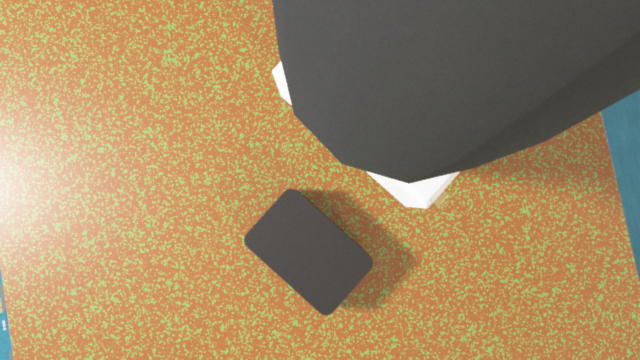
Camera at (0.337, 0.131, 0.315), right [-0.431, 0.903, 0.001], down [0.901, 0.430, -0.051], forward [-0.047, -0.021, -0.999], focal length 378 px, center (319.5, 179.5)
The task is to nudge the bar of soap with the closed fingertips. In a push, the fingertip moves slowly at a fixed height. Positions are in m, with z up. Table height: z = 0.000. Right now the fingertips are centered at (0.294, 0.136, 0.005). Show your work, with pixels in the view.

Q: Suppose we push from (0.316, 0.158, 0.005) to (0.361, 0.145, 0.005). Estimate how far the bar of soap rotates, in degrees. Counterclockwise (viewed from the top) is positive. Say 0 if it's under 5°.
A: Center of mass: (308, 249)
Path: (360, 190) to (322, 232)
The line of the push goes through the center of mass.
That leaves almost no lever to turn it.
Answer: 0
